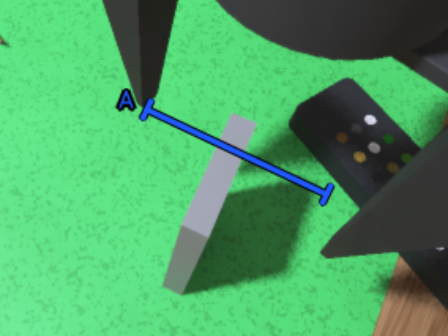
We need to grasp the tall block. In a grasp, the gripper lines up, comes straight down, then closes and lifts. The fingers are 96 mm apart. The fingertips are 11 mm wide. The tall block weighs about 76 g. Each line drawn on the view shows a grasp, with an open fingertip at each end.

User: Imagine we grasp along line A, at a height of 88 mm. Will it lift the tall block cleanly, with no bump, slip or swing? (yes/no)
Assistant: yes
